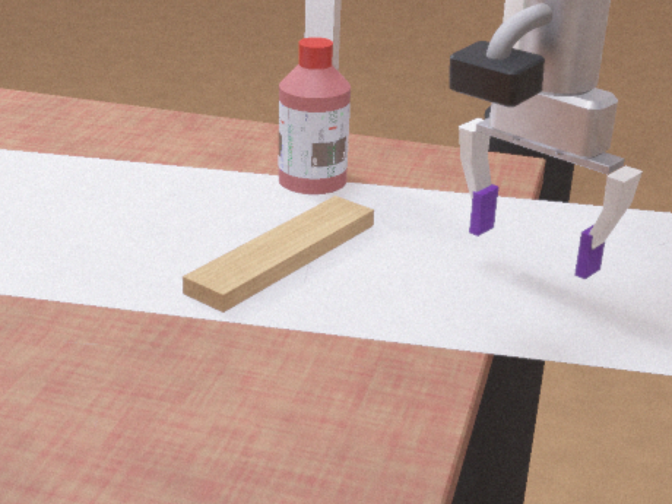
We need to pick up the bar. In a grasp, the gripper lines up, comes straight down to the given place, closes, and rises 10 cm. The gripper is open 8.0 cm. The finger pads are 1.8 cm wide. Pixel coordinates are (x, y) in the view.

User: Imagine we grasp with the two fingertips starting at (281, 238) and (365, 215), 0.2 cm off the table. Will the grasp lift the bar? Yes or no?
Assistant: No
